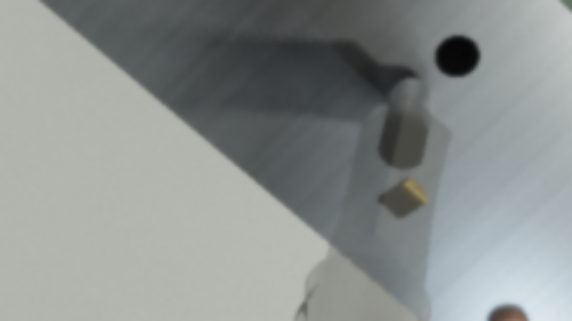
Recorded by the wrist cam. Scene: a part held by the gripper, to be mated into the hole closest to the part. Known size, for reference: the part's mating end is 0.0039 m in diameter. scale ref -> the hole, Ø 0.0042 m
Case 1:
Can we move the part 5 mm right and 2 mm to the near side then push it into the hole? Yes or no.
No. Tilt the part's rear end 16° right and 9° to the near side, pivoting on its tip. Then make that move, and push it straight in.

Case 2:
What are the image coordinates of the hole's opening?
[457, 56]

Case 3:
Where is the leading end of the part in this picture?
[413, 95]

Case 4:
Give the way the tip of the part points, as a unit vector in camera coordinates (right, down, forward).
[0.22, -0.48, 0.85]

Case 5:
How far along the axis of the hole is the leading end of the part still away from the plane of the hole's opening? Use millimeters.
1 mm

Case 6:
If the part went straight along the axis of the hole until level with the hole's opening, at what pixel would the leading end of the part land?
[412, 89]

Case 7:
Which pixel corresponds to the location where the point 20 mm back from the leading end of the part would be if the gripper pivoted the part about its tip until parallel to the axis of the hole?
[441, 212]
